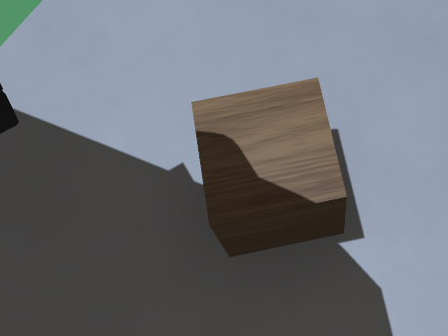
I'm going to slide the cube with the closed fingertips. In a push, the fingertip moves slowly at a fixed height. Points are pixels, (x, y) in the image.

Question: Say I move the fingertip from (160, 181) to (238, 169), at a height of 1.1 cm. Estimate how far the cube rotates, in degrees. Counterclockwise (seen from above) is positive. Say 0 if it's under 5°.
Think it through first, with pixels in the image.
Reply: In the image, it goes mostly right.
The center of mass is at (271, 171). Projected to the push's height, it's at (275, 184).
The push's line passes above the center of mass.
Pushing right, above the center of mass, turns it clockwise.
Answer: -6
